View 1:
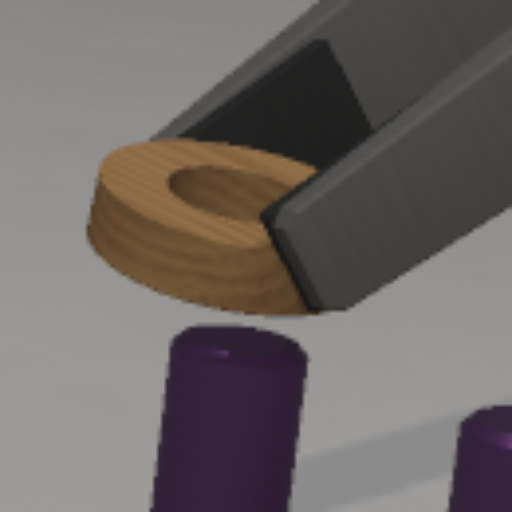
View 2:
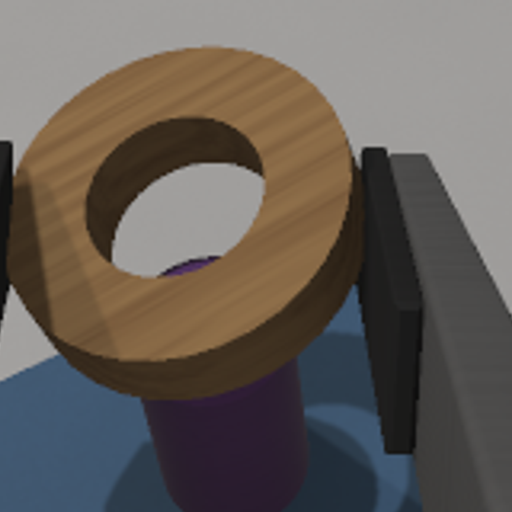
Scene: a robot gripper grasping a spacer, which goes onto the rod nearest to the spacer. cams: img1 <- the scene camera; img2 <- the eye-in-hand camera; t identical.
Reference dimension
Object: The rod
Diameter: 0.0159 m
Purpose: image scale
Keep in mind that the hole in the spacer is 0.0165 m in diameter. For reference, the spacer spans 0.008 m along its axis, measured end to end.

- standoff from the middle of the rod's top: 0.0095 m

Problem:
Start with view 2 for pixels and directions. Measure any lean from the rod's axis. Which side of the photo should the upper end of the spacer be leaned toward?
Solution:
The right.
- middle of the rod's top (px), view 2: (207, 322)
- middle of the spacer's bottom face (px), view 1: (224, 258)
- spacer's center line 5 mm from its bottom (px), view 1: (233, 218)
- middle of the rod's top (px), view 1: (240, 339)
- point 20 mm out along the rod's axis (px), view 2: (184, 209)
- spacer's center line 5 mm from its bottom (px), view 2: (183, 211)

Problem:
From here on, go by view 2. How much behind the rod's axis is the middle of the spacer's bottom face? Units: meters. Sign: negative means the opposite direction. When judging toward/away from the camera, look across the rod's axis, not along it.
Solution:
0.0033

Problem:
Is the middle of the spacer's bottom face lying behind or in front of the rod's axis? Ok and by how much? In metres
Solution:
behind, 0.0033 m
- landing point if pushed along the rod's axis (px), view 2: (208, 291)
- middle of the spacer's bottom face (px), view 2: (198, 239)
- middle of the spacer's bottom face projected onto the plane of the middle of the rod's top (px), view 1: (214, 339)
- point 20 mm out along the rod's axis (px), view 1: (262, 168)
